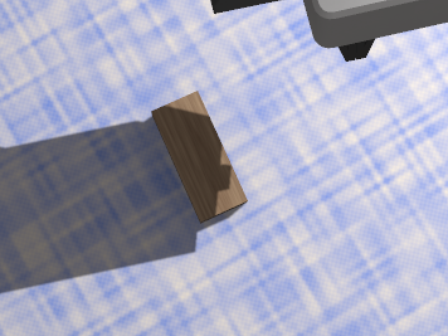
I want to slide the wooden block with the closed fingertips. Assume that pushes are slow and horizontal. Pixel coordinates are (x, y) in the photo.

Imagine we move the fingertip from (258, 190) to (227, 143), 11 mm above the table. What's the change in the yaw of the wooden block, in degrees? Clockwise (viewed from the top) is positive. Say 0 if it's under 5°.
0
